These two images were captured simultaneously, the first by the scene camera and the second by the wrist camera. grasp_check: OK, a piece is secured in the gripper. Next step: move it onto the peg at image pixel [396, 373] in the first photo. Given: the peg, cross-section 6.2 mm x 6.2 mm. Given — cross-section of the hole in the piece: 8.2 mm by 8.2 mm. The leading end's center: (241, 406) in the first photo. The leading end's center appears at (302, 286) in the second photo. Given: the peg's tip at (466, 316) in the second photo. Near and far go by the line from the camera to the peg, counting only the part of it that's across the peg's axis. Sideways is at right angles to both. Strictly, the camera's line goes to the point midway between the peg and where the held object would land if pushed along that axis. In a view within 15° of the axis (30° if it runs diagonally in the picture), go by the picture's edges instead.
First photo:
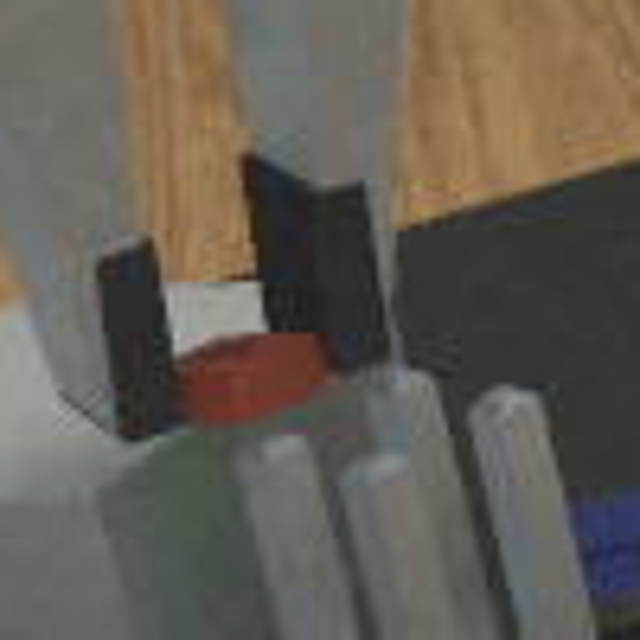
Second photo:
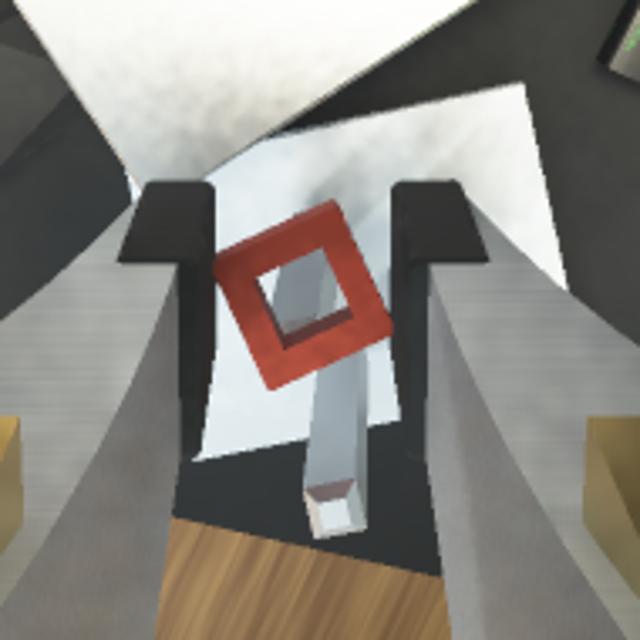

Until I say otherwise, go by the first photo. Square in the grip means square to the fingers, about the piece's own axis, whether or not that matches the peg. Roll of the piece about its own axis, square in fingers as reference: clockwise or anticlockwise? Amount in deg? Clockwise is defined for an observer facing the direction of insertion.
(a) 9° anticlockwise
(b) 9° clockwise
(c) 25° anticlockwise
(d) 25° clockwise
c
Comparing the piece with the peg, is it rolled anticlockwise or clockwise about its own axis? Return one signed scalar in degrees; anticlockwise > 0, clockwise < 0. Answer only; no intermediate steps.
12
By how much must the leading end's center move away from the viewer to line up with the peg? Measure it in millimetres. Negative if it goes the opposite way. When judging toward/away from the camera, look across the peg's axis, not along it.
3.3
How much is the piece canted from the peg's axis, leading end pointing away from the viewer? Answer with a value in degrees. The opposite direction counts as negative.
-6
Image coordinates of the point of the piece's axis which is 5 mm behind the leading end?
(232, 367)
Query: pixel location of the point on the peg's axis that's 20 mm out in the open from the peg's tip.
(358, 223)
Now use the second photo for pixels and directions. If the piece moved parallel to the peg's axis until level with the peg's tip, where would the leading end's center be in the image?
(303, 281)
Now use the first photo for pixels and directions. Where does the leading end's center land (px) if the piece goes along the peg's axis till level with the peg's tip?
(245, 420)
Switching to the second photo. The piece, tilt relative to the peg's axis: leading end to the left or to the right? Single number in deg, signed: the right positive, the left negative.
-4
